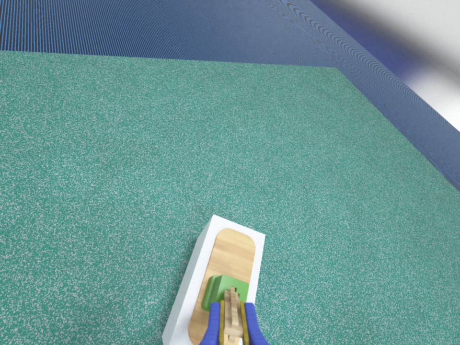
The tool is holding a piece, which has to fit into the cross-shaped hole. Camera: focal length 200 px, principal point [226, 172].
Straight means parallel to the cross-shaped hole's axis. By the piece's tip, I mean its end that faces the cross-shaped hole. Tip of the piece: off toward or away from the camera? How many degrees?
Away, 19°
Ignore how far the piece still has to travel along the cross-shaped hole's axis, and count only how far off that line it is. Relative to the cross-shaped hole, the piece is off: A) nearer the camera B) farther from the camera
A
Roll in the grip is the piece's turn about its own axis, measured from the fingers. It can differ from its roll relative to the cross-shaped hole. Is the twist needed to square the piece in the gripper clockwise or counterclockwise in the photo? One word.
counterclockwise
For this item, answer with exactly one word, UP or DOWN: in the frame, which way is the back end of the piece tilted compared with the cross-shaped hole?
DOWN
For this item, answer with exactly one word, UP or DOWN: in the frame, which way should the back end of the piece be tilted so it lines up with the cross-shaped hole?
UP
